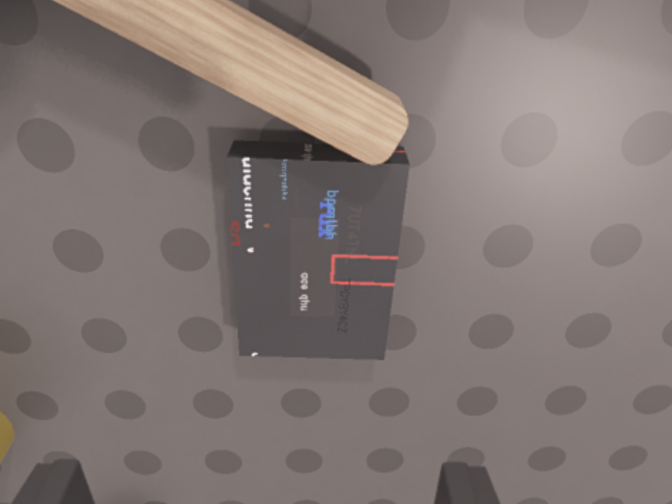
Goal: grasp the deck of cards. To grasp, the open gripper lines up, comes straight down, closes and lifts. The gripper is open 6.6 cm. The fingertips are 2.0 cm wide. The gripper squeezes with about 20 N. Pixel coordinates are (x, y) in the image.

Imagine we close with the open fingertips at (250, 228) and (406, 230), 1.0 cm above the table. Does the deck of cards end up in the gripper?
No.
